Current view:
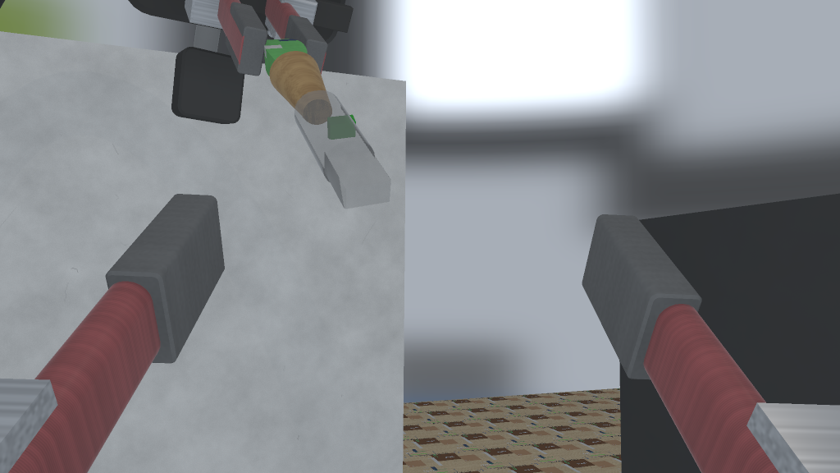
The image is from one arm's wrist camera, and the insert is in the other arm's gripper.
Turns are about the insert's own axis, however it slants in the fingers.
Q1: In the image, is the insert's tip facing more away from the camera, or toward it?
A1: toward
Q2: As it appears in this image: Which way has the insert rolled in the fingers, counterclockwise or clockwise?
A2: counterclockwise
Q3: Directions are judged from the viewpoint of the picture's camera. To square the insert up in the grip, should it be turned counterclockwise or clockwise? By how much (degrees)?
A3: clockwise, 14°
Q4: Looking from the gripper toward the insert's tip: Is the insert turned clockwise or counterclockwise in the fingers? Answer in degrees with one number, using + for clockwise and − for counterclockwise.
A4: 14
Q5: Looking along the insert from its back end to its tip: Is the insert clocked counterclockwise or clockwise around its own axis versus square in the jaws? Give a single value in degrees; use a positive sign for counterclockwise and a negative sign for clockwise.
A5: -14
